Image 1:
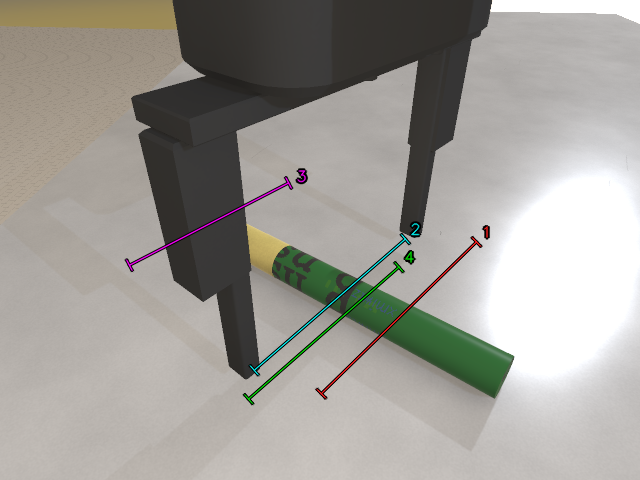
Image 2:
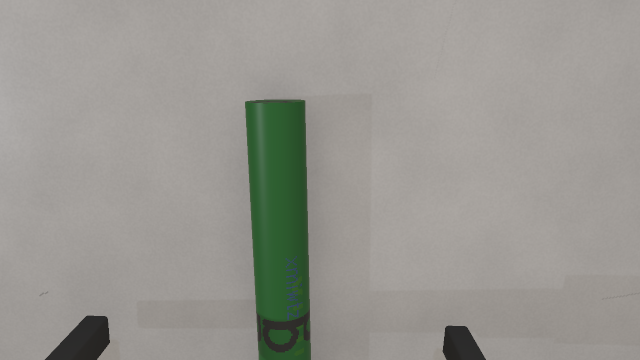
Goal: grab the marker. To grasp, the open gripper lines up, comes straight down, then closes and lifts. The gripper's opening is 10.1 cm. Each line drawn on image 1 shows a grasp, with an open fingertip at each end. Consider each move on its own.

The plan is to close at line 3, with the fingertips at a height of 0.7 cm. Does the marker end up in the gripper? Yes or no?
No

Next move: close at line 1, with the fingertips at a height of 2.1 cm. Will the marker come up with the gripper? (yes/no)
no
